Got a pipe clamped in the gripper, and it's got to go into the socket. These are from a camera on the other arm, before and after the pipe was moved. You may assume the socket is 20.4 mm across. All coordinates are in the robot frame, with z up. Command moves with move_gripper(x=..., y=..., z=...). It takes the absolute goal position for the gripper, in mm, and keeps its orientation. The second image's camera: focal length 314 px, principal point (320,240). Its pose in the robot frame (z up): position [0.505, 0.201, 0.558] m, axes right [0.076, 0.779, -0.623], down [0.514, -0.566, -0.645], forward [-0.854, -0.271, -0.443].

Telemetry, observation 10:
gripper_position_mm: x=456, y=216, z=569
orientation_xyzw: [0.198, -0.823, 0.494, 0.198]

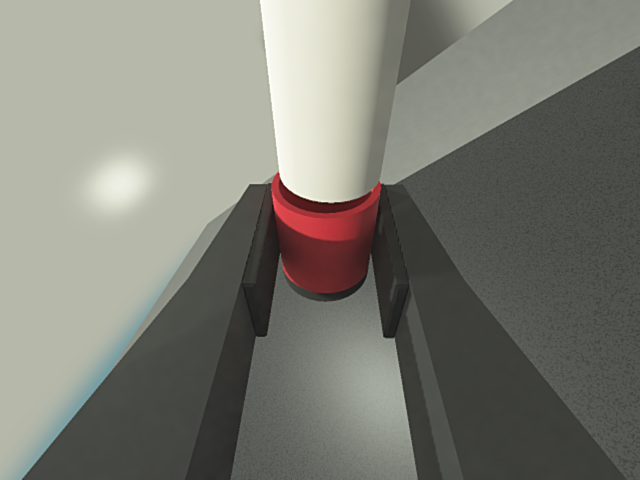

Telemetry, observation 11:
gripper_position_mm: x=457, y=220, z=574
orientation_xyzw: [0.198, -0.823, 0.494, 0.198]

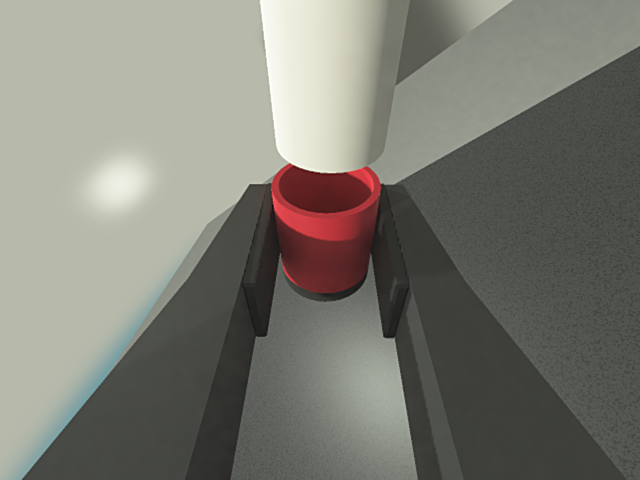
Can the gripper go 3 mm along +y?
move_gripper(x=457, y=223, z=574)
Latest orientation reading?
[0.198, -0.823, 0.494, 0.198]
